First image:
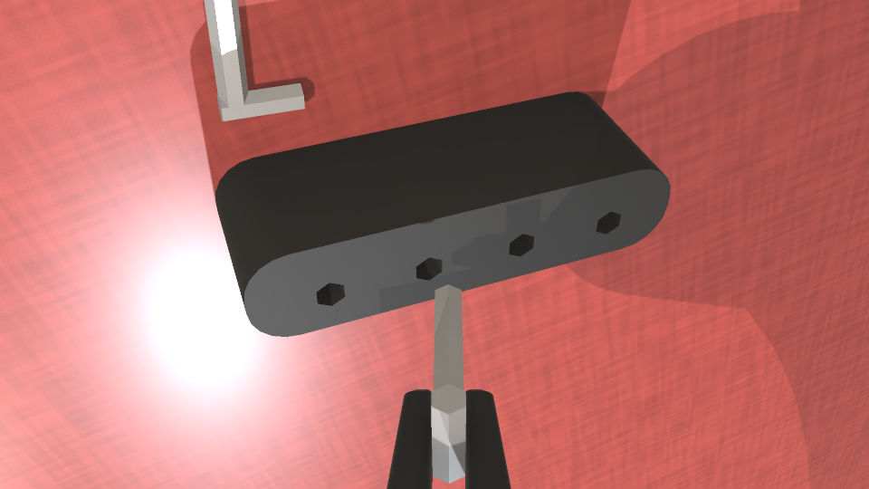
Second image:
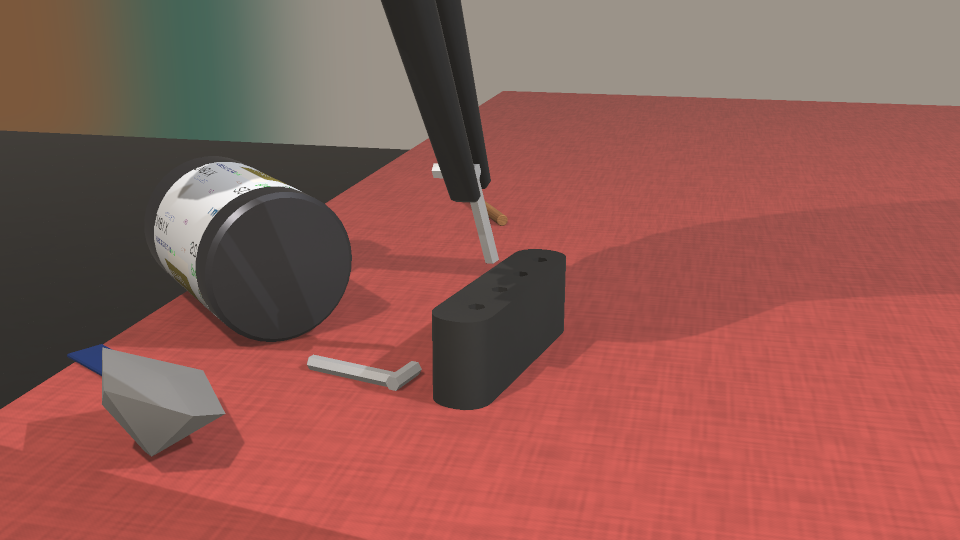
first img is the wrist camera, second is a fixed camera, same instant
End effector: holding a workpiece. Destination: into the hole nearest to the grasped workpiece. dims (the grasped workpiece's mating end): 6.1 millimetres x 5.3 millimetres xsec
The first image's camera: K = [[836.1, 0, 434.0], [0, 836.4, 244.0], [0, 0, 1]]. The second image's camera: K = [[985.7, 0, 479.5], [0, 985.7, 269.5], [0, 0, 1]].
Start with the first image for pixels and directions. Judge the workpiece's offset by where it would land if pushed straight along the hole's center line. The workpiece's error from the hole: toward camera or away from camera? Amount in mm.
Toward camera, 3.1 mm.

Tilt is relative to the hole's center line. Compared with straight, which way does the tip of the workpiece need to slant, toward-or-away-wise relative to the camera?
Toward the camera

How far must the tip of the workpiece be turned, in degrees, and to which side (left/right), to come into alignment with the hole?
18 degrees, left
